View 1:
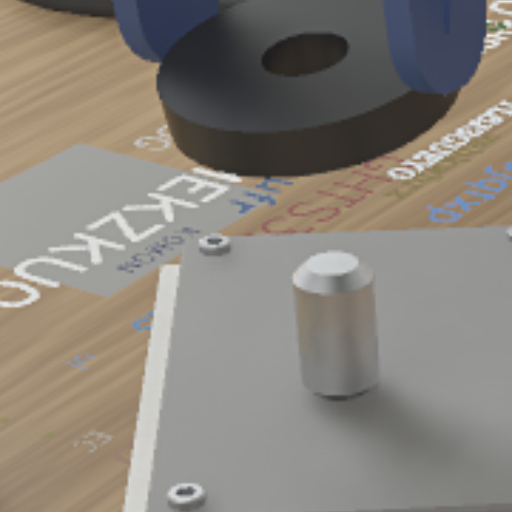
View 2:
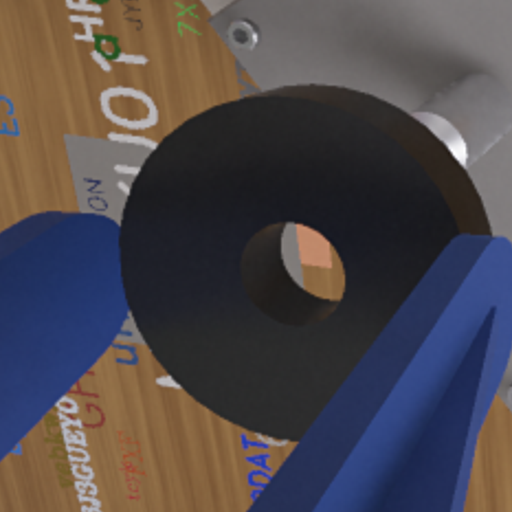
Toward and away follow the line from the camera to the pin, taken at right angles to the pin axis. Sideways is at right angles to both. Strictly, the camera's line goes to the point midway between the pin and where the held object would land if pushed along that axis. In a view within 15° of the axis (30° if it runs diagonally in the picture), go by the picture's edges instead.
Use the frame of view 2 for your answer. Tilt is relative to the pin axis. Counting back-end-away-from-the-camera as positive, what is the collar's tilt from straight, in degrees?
-9 degrees
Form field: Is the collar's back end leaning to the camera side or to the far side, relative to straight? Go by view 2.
The back end leans 9° to the camera side.
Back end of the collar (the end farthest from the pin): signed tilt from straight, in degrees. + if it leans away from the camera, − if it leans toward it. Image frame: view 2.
-9°
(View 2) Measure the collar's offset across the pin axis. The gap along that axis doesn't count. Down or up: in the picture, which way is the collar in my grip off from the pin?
down
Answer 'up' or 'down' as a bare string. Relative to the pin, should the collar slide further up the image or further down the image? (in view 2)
up
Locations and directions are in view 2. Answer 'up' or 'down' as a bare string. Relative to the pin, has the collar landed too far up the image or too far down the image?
down
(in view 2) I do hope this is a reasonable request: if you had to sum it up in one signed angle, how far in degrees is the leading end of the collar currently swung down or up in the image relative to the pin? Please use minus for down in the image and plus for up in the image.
-5°
